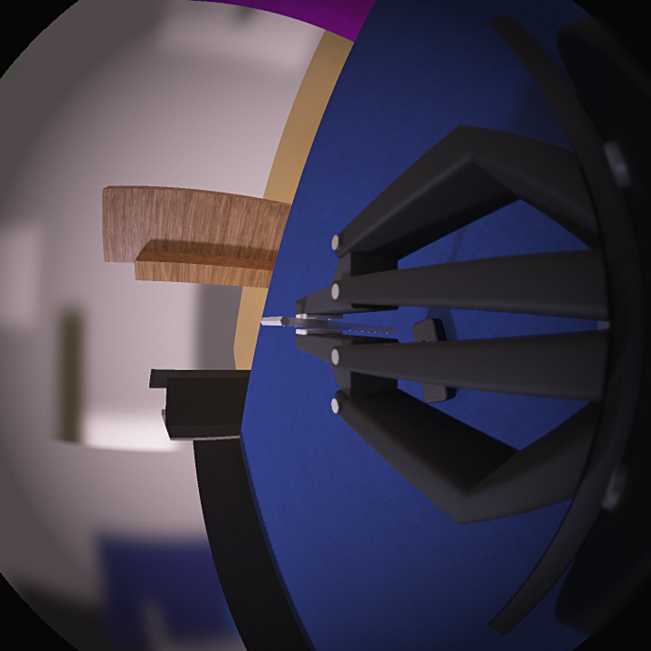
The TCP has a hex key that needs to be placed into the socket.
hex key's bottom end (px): (393, 330)
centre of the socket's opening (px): (424, 344)
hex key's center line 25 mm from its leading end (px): (361, 327)
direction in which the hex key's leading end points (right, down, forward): [0.84, 0.07, 0.54]
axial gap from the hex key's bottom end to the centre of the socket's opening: 22.2 mm
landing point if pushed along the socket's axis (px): (418, 331)
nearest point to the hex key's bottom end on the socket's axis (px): (399, 344)
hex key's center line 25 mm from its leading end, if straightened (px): (359, 329)
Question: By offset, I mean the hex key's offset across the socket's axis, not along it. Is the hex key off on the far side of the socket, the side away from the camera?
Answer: Yes
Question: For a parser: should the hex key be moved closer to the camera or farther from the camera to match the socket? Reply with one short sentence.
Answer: It should be moved closer to the camera.
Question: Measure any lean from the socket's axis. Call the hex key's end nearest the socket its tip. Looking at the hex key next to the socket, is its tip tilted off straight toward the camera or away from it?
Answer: Its tip is tilted off away from the camera.
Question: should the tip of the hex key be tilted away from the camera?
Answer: no
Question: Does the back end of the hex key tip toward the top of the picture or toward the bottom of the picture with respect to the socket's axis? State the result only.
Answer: up
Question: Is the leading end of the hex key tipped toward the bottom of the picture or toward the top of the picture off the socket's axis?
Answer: down
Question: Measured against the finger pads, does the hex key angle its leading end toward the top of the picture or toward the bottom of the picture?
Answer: down
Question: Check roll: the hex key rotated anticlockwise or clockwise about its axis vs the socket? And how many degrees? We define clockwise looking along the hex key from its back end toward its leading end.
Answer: Unclear from this view: somewhere between 27° clockwise and 17° anticlockwise. A closer look or another angle would help.
